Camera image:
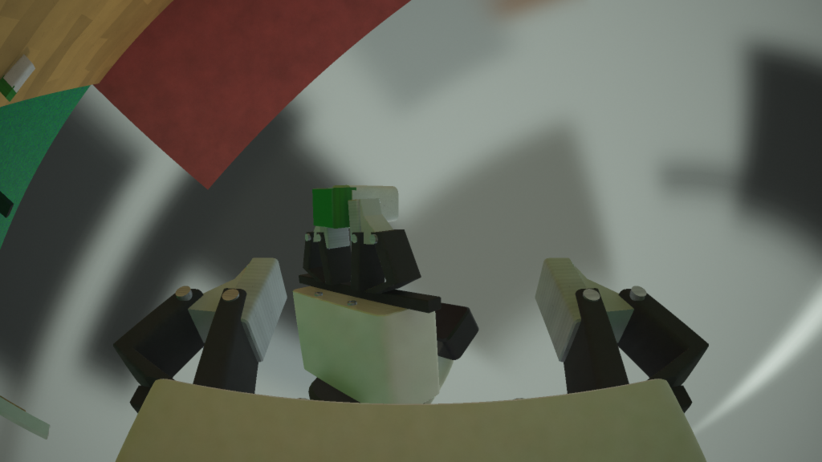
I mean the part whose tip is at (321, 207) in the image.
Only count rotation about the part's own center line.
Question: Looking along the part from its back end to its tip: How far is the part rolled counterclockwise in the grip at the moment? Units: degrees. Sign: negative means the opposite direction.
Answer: +5
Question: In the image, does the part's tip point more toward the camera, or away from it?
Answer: Toward
